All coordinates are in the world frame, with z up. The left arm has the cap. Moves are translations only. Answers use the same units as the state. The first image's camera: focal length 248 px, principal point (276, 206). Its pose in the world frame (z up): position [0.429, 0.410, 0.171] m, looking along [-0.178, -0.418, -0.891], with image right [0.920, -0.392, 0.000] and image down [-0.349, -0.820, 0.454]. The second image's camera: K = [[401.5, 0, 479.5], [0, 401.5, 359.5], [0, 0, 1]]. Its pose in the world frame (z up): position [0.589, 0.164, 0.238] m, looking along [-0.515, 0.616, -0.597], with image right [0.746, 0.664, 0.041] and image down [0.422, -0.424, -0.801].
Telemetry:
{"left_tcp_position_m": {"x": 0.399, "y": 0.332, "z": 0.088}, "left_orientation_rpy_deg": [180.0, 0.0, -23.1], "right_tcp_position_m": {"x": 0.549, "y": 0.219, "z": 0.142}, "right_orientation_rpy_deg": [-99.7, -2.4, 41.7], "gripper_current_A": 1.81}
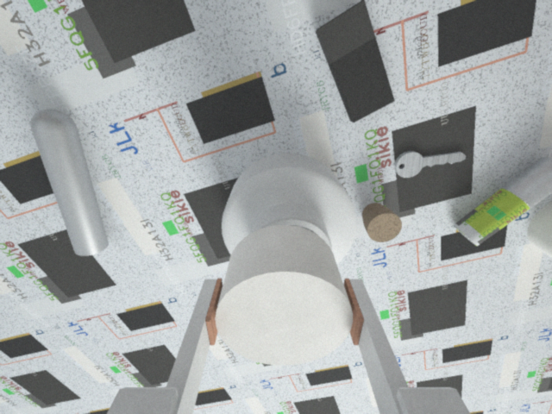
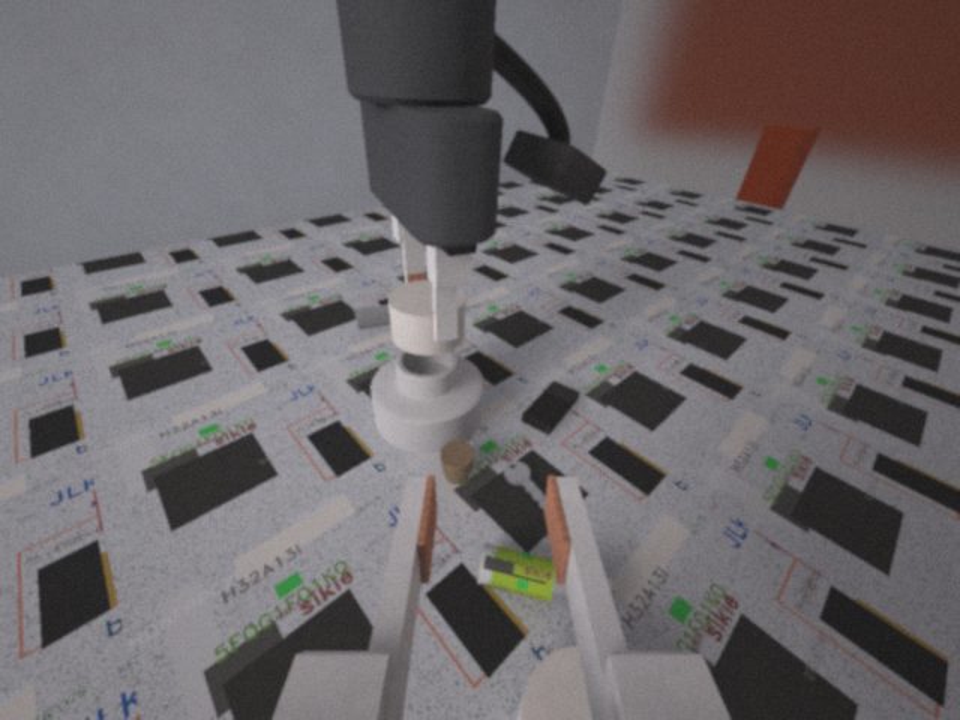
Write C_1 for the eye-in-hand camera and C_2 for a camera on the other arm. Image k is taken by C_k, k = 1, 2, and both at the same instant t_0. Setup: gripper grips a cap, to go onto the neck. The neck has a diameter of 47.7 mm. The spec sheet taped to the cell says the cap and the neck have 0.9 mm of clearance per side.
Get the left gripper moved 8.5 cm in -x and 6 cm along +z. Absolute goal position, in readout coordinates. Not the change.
{"x": 0.314, "y": 0.332, "z": 0.148}
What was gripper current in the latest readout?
1.81 A
